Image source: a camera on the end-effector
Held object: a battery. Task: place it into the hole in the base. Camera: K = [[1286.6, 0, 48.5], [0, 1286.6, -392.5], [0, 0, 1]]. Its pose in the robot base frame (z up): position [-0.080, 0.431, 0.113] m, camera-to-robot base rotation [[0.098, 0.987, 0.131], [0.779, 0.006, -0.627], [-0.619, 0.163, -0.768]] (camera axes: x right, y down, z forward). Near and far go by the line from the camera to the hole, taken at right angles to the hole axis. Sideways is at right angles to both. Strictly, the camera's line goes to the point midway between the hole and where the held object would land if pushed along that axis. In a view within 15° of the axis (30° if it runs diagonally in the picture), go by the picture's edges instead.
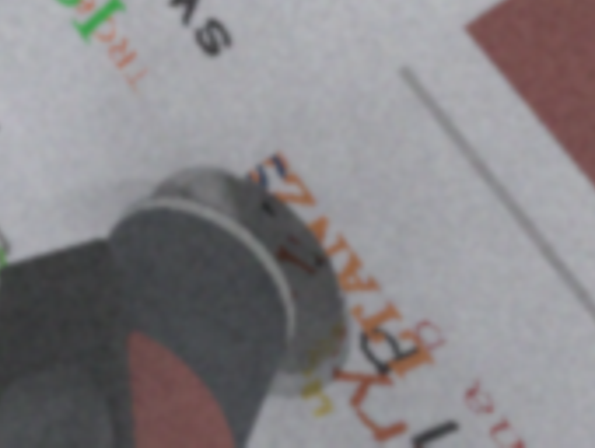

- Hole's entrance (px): (241, 281)
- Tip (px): (199, 281)
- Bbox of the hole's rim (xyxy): [155, 180, 336, 383]
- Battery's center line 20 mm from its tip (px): (139, 398)
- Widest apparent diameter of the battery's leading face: 211 px
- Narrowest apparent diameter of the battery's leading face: 143 px
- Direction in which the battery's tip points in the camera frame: [0.46, -0.24, 0.86]
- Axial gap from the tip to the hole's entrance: 2.5 mm
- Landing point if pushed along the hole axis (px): (209, 270)
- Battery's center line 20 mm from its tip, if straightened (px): (111, 375)

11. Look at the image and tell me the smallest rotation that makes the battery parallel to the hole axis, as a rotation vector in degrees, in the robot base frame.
[11, -5, 0]

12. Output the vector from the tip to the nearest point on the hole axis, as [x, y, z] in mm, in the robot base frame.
[-0.2, 4.9, 0.0]

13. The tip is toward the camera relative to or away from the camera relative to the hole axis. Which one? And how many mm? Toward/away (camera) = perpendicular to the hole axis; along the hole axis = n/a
Away, 3.2 mm

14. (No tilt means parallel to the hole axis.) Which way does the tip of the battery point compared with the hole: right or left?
Left

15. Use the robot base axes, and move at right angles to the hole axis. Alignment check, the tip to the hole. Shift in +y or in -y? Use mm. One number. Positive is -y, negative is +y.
-4.9

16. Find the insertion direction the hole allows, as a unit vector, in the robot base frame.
[0.00, 0.00, -1.00]
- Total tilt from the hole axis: 12 degrees
